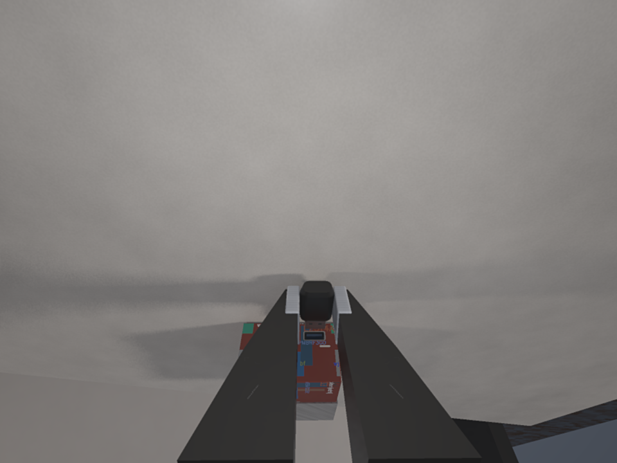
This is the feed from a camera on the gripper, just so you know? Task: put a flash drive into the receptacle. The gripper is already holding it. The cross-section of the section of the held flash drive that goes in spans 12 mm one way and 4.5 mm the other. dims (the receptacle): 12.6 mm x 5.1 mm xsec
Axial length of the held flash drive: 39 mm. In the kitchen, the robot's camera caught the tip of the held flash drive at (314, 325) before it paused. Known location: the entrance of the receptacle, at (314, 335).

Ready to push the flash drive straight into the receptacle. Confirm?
Yes. It's lined up and straight, so push it straight in.

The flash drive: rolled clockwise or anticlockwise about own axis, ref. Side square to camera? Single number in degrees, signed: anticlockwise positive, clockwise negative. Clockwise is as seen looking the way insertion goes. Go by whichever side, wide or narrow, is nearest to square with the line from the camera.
5.1

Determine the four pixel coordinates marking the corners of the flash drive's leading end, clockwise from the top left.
(304, 321), (324, 321), (325, 328), (304, 328)

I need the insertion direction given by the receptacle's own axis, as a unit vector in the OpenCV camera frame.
[-0.02, 0.72, 0.69]

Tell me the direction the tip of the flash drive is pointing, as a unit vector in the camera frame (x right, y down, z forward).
[-0.02, 0.72, 0.69]

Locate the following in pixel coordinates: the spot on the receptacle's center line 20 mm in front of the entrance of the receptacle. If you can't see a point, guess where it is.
(315, 319)

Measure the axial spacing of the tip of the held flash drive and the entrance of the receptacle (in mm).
12.7 mm

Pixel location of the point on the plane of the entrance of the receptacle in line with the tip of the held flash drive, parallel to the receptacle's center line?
(314, 335)

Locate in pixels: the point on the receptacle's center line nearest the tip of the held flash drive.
(315, 325)

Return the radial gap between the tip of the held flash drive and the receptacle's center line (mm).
0.1 mm
